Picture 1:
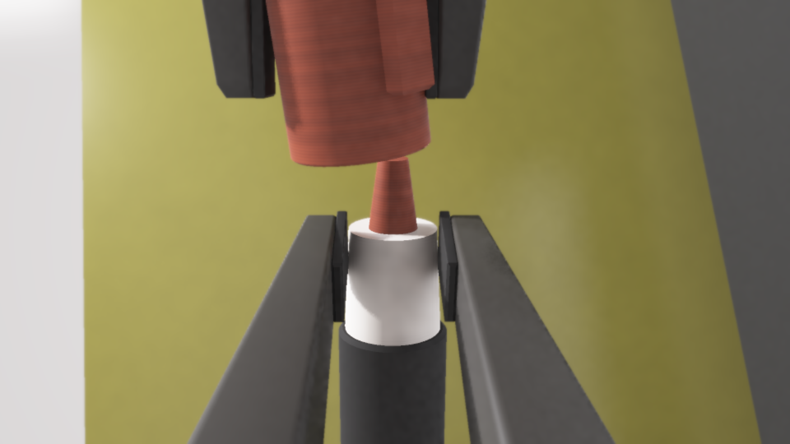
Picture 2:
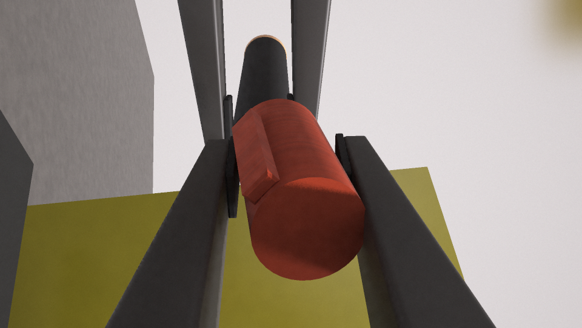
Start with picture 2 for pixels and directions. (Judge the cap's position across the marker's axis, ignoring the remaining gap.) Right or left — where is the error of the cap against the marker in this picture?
Right

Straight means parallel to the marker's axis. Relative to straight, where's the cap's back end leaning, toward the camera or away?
It's leaning toward the camera.

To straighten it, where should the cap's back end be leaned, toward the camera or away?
It should be leaned away from the camera.

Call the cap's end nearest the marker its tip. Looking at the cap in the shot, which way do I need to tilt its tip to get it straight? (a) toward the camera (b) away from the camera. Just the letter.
a

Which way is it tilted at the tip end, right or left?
left

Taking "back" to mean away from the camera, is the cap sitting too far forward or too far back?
too far forward

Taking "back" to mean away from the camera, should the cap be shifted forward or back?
back

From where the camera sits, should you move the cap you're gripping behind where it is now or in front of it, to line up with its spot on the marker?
Behind
